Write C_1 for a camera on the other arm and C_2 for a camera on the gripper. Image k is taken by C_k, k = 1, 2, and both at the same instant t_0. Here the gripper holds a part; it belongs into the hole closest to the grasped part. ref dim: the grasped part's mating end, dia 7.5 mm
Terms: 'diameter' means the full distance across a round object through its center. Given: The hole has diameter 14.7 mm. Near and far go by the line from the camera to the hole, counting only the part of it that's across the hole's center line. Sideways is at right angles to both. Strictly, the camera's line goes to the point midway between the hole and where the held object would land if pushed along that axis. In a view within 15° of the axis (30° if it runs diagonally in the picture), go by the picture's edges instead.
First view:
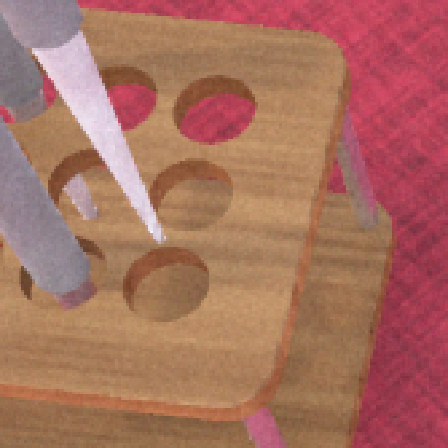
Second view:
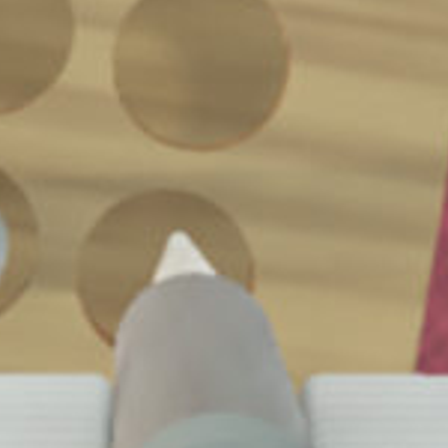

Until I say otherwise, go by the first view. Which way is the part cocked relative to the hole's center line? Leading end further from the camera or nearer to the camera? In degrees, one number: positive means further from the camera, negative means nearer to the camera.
-0.1

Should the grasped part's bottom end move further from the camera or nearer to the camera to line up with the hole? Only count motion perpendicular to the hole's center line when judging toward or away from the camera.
nearer
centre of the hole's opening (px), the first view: [166, 284]
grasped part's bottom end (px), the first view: [160, 238]
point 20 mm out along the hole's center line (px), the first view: [130, 218]
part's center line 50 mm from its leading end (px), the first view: [56, 40]
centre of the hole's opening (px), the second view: [165, 277]
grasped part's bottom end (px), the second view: [178, 242]
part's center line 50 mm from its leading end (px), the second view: [193, 341]
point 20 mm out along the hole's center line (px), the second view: [168, 313]
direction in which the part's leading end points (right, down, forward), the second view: [0.00, -0.03, 1.00]
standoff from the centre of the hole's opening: 8.0 mm
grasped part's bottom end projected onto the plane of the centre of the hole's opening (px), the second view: [177, 230]
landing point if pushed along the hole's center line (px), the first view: [173, 264]

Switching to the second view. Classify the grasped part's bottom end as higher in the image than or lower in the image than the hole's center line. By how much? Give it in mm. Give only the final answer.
higher, 3.9 mm

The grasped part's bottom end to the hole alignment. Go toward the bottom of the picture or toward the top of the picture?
down
